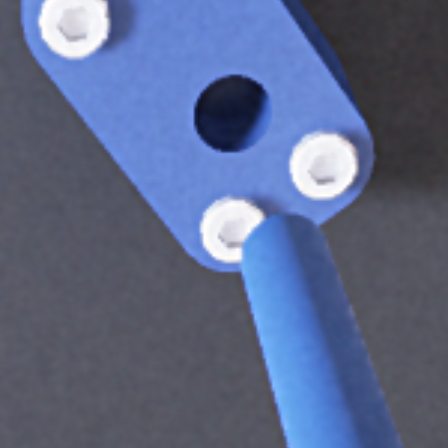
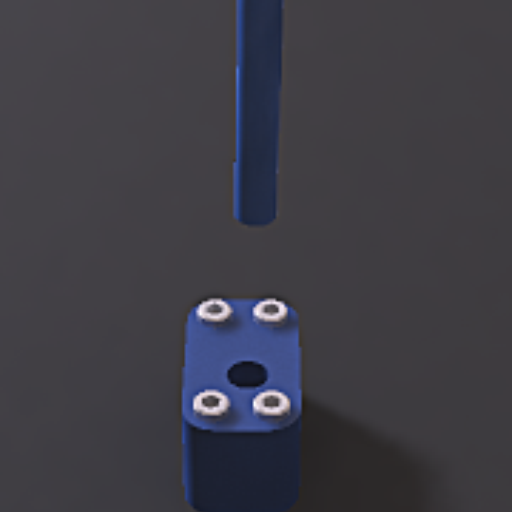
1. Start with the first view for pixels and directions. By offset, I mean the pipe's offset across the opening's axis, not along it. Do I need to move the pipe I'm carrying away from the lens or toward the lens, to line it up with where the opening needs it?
I need to move it away from the lens.

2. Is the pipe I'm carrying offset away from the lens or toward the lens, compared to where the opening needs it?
It's offset toward the lens.

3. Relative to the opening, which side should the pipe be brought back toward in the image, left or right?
Left

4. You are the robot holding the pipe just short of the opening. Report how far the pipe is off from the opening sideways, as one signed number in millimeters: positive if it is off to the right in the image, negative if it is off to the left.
+1.3 mm

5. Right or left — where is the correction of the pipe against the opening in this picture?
Left
